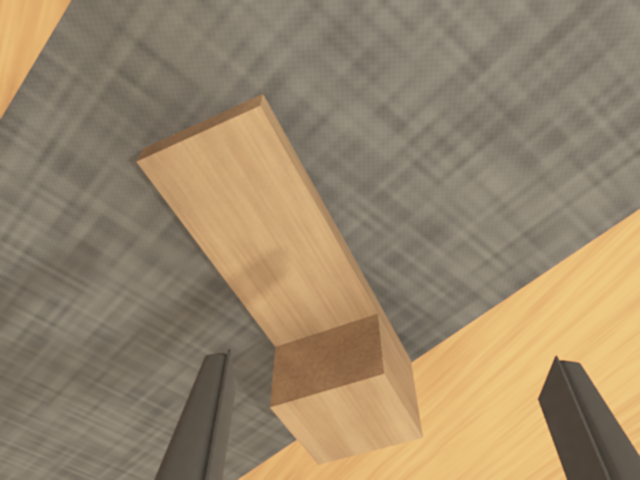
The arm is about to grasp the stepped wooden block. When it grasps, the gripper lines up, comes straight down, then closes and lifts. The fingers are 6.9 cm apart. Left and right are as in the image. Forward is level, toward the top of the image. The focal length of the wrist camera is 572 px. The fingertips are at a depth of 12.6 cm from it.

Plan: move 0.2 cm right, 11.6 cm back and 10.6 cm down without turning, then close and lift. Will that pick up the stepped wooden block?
No.
